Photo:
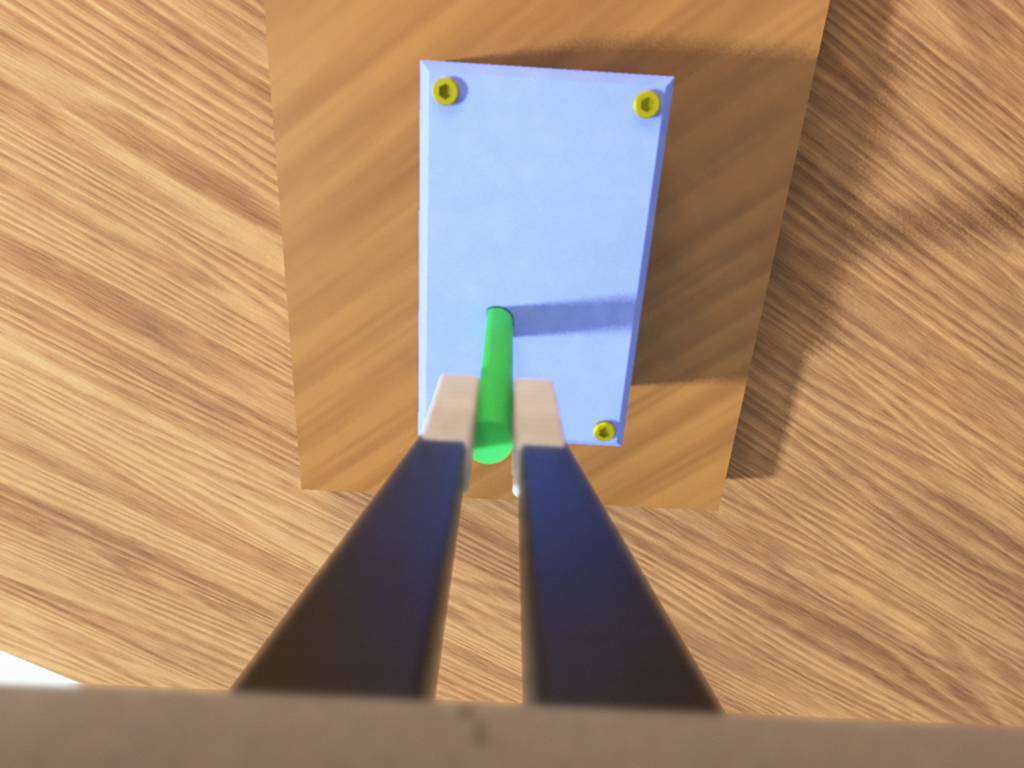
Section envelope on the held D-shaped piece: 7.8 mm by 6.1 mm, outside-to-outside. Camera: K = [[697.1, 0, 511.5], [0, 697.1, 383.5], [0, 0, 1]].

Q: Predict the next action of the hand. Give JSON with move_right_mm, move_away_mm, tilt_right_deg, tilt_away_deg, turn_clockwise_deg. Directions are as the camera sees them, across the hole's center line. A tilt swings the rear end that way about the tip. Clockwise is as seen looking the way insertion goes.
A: {"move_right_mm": 0.0, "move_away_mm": -0.1, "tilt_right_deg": 0, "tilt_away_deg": 0, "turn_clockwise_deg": 0}
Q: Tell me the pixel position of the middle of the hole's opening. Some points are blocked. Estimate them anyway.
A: (496,322)
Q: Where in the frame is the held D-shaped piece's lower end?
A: (496,323)
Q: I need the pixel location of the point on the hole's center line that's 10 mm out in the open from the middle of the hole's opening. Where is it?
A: (495,337)
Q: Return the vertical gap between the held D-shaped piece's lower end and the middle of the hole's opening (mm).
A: 0 mm
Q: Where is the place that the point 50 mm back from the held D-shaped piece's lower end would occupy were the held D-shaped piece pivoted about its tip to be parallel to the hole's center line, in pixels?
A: (489,422)
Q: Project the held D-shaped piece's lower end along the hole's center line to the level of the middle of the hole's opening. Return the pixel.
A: (496,323)
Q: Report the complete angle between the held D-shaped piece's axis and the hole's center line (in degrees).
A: 0 degrees
